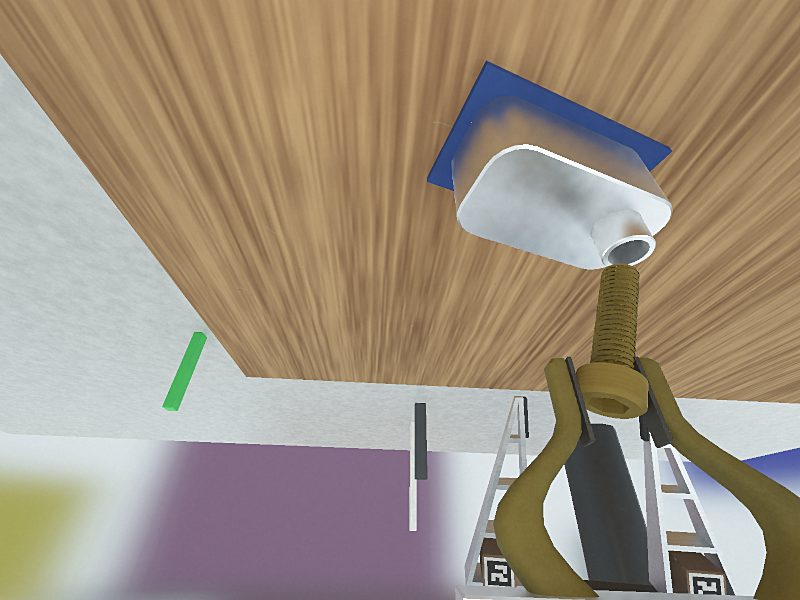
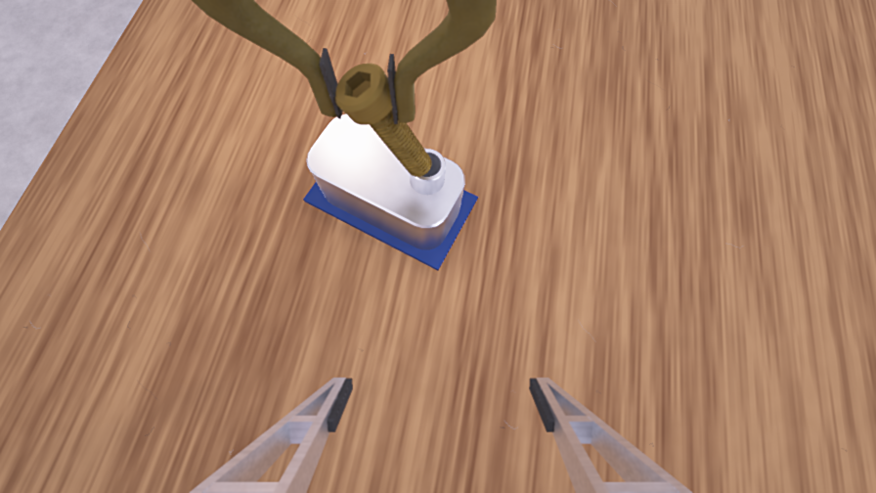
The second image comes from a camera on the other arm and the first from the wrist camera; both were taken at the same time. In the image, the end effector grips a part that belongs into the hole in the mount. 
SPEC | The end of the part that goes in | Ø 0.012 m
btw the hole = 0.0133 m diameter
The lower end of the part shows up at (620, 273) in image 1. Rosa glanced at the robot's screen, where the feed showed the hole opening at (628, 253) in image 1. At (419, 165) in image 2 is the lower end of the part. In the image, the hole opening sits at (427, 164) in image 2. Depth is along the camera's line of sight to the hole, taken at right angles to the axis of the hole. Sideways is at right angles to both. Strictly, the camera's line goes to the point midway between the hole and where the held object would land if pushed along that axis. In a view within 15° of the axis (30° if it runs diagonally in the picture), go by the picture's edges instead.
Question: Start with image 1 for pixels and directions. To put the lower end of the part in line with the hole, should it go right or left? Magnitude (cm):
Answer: 0.50 cm right

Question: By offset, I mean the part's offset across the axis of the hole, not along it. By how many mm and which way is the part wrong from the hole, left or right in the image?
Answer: 5.0 mm left

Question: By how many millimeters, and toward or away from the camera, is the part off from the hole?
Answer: 2.0 mm away from the camera.

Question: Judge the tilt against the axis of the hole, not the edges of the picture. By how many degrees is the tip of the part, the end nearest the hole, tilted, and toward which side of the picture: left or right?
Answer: 18° to the right
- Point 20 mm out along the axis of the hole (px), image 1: (650, 297)
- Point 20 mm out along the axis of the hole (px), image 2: (427, 138)
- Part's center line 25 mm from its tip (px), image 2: (394, 132)
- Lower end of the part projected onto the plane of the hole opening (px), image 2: (420, 172)
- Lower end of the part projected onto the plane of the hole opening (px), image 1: (614, 261)
